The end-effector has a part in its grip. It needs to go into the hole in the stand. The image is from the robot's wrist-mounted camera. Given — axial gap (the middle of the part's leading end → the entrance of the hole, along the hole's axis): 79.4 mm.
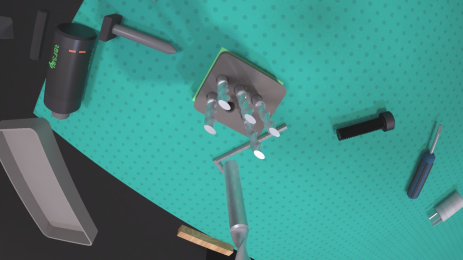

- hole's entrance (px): [229, 106]
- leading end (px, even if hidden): [230, 164]
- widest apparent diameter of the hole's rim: 11 px
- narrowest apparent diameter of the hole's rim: 10 px
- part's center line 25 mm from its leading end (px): [235, 202]
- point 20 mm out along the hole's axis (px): [231, 114]
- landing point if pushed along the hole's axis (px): [225, 114]
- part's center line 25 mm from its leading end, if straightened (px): [233, 193]
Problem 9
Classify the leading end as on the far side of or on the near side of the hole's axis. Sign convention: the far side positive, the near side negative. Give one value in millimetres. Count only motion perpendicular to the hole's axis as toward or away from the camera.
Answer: 6
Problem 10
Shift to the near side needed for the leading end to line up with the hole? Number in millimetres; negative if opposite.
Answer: 6
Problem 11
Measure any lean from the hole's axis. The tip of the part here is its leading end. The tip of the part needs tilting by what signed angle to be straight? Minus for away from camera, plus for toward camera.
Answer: -11°
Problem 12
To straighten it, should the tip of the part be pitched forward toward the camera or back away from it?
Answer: The tip should be pitched back away from the camera.
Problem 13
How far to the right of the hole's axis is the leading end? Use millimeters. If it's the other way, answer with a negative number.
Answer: -4
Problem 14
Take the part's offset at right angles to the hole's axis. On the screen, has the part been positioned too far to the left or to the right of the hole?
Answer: It has been positioned too far to the left.
